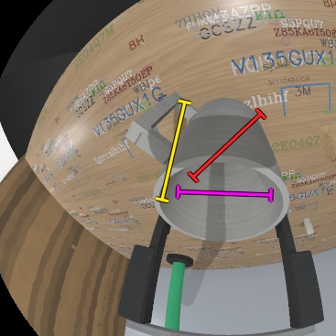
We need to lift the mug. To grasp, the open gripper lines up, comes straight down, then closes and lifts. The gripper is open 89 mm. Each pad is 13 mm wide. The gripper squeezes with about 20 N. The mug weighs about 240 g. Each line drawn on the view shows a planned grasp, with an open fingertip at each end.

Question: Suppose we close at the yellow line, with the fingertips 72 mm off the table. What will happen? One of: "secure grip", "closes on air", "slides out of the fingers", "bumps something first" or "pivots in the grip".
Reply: secure grip
